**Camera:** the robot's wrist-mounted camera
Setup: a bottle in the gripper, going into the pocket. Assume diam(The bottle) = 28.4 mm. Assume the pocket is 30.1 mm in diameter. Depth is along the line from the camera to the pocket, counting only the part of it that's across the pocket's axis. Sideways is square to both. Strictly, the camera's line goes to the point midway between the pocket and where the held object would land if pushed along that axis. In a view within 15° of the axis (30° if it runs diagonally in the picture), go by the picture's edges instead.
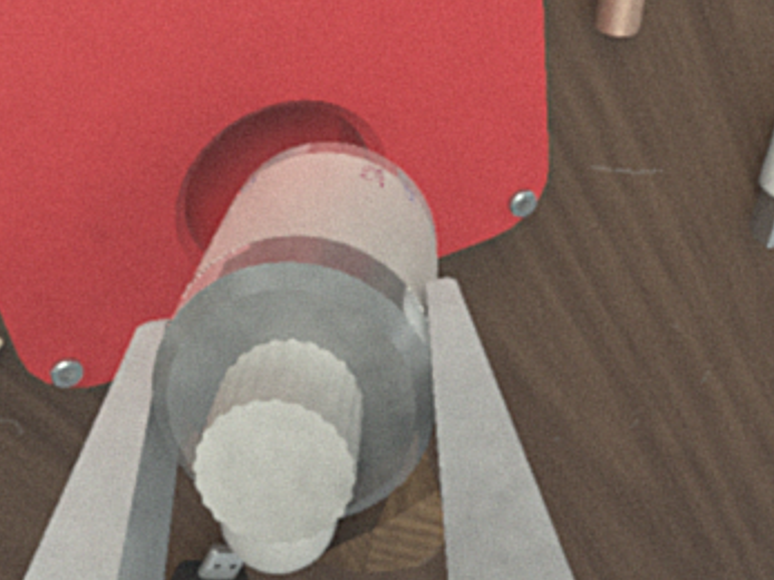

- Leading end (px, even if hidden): (332, 238)
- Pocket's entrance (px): (284, 199)
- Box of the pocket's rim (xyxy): [188, 111, 376, 280]
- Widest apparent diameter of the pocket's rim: 199 px
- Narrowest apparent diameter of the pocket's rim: 153 px
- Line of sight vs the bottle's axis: 21°
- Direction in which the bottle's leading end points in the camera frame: [0.08, -0.27, 0.96]
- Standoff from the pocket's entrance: 18 mm
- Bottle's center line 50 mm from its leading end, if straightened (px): (509, 513)
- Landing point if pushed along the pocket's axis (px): (287, 170)

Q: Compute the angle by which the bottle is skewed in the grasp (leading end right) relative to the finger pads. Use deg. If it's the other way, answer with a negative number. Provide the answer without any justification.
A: 0

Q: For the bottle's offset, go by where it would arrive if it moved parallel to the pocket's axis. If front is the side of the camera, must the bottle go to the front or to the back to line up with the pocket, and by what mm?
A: To the back, 4 mm.

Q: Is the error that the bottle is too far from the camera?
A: No

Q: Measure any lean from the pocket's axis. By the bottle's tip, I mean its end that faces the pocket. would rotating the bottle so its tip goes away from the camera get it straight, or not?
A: no

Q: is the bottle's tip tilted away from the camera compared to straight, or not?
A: yes

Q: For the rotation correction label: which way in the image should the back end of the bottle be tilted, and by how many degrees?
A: Right, 15°

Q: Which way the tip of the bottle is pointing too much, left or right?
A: It points too much to the right.
